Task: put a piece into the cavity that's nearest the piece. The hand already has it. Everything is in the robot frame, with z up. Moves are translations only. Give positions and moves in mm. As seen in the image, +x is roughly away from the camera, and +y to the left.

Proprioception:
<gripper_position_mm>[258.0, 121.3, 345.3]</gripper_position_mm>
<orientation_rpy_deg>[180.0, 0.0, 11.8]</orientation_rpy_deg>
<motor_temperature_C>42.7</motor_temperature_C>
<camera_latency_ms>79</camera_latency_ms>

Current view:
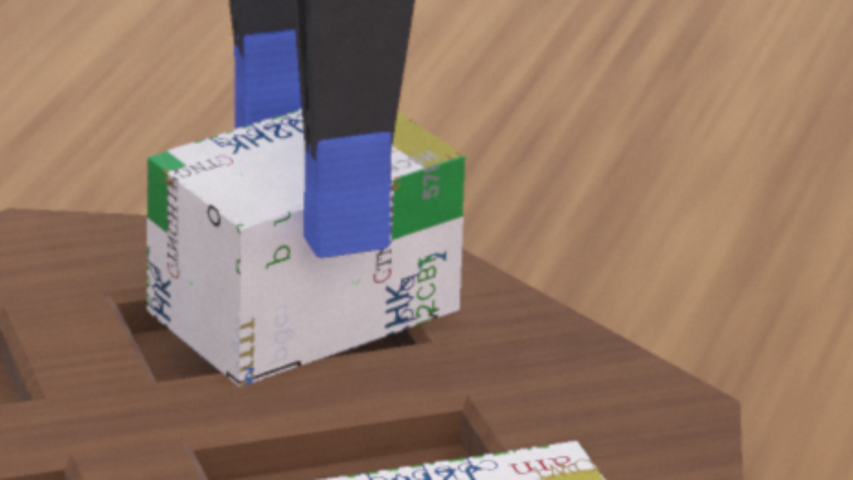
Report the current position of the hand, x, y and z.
[258.0, 121.3, 345.3]
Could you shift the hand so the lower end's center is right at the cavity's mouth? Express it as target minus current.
[0.1, 7.6, -1.1]
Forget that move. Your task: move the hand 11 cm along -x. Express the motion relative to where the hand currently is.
[-110.0, 0.0, 0.0]
